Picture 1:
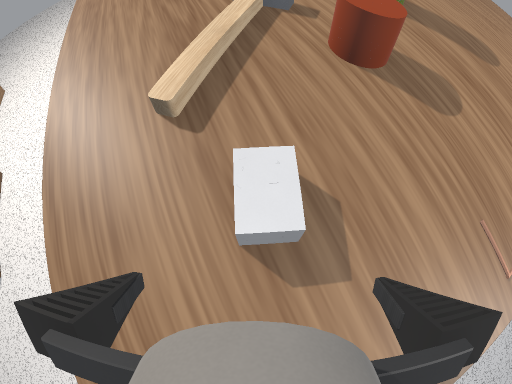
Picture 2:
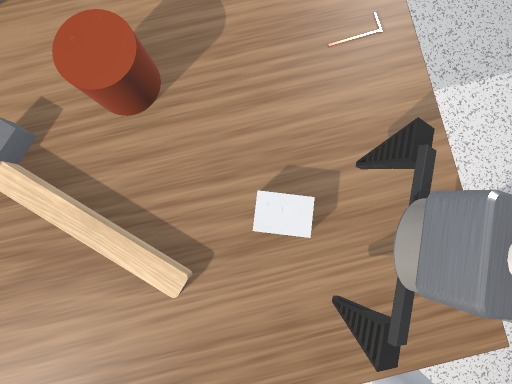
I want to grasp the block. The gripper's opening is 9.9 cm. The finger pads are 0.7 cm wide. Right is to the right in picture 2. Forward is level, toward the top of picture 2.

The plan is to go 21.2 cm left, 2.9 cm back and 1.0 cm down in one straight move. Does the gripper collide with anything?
No
